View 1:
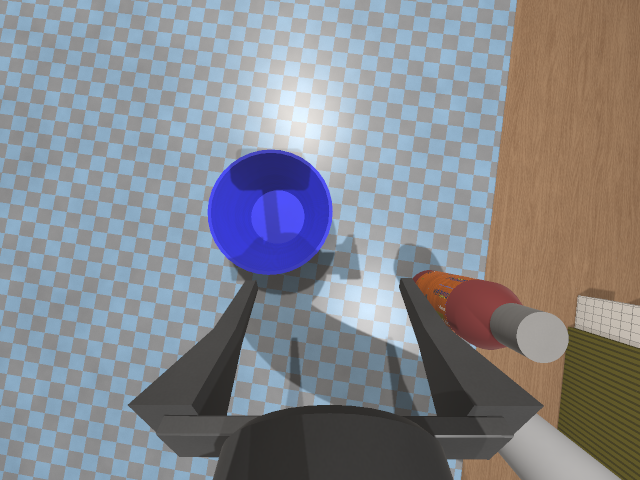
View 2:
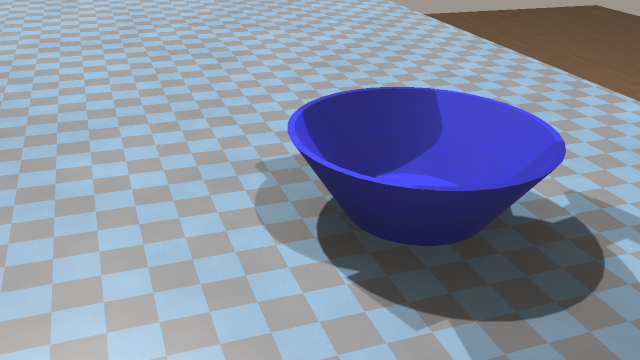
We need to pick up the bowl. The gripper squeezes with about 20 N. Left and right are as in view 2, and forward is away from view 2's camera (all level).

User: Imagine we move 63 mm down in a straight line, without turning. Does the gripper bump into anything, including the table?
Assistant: No
